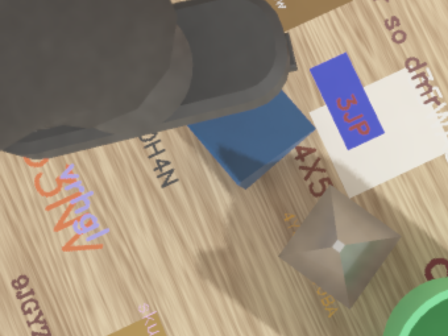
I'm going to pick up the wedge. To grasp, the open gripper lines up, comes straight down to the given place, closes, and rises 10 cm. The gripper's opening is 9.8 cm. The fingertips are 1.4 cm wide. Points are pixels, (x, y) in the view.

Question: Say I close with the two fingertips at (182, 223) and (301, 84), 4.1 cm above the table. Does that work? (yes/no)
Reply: no
